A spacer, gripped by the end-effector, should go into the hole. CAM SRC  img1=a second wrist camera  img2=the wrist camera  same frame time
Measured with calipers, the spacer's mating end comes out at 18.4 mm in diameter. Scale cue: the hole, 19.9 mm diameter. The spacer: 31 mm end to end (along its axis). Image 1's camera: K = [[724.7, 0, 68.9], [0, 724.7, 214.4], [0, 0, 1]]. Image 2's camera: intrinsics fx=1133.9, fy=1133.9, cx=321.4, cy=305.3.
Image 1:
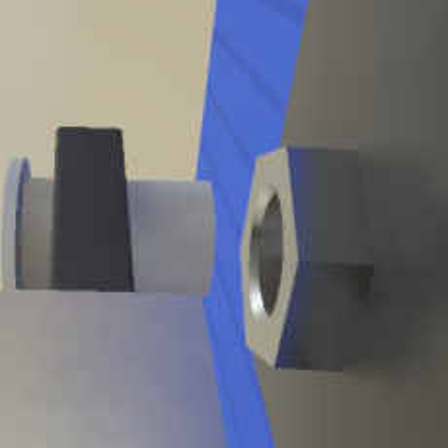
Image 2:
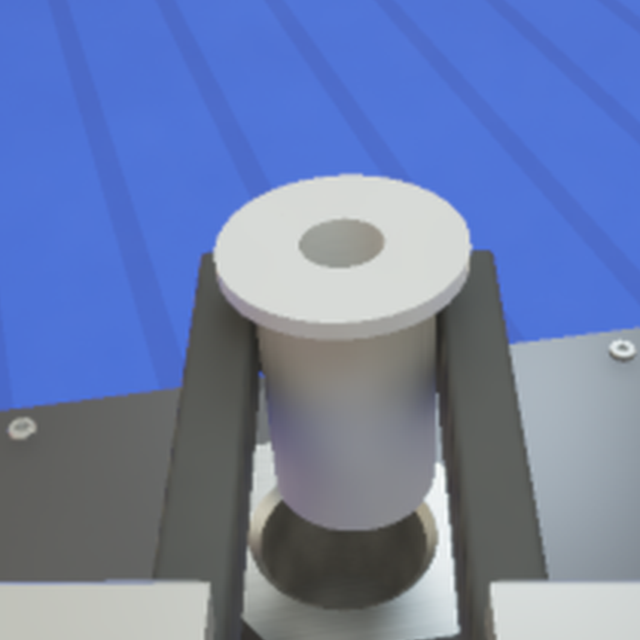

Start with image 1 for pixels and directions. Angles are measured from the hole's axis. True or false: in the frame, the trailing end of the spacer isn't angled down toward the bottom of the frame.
False
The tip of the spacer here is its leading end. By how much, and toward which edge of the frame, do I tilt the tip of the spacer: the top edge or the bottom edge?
2° toward the bottom edge
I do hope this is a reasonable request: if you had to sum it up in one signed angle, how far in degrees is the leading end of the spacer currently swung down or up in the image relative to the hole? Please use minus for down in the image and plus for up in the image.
+2°
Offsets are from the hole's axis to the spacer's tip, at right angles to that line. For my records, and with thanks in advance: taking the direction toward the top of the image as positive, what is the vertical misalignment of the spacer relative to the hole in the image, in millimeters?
+2 mm
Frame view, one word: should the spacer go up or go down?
down
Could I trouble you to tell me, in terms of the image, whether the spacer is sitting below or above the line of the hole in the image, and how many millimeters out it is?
Above, 2 mm
